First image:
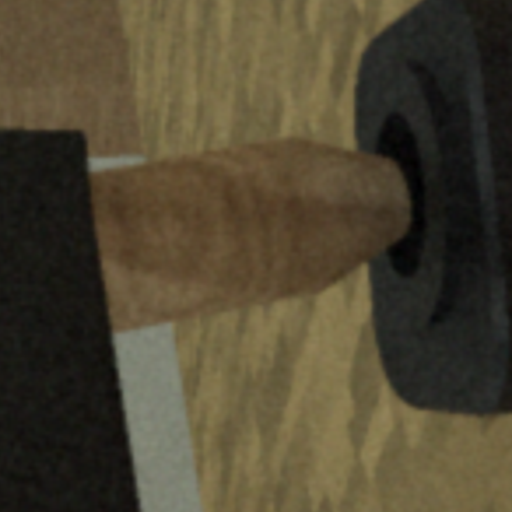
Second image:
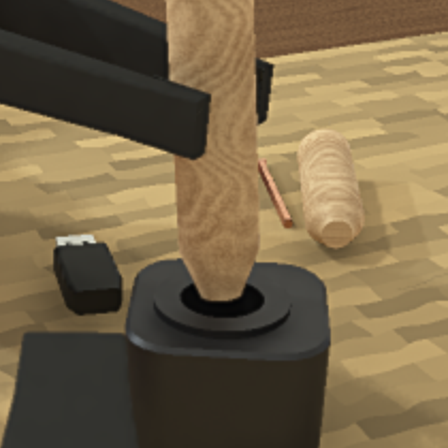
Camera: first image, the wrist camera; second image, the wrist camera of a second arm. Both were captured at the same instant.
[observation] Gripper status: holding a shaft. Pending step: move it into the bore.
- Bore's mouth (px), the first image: (399, 194)
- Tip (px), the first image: (392, 197)
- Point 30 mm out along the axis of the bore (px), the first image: (148, 210)
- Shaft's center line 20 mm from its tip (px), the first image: (232, 227)
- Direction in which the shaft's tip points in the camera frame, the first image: [0.97, -0.17, 0.15]
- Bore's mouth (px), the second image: (222, 297)
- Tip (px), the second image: (221, 293)
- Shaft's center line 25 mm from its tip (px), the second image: (217, 191)
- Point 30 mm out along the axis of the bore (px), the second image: (228, 179)
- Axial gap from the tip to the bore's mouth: 0.9 mm
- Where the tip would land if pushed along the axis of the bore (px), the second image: (220, 297)
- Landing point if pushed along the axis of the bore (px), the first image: (400, 196)
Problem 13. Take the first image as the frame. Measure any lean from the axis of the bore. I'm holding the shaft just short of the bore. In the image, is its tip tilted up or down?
Up
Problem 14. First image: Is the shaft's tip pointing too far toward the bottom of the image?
No
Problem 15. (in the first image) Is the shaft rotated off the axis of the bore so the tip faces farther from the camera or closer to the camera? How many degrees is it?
6° farther
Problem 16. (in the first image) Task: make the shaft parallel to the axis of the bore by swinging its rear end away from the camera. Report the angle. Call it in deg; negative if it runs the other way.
+6
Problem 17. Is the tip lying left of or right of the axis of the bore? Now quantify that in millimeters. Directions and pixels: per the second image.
0.3 mm left
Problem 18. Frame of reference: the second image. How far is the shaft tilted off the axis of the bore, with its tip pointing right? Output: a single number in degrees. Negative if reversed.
+5
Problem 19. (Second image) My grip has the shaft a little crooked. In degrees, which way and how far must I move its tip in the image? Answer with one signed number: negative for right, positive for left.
5°
